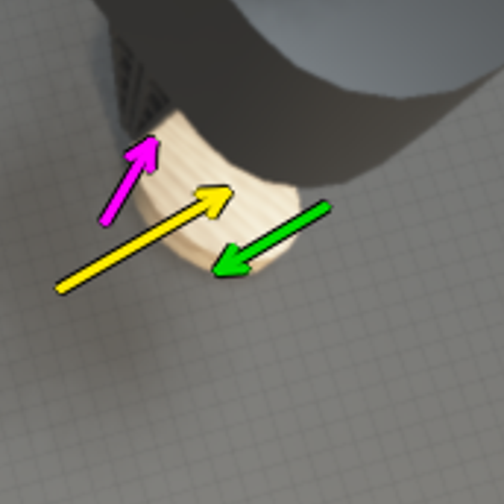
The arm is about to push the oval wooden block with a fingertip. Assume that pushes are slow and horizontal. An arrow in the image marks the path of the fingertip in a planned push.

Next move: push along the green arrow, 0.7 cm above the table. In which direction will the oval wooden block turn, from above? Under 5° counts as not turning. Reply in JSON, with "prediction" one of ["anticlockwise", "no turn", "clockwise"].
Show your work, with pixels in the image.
The push goes from [325, 206] to [218, 270].
In the image, it goes mostly left.
The center of mass is at [209, 191]. Projected to the push's height, it's at [206, 196].
The push's line passes below the center of mass.
Pushing left, below the center of mass, turns it clockwise.
Answer: {"prediction": "clockwise"}
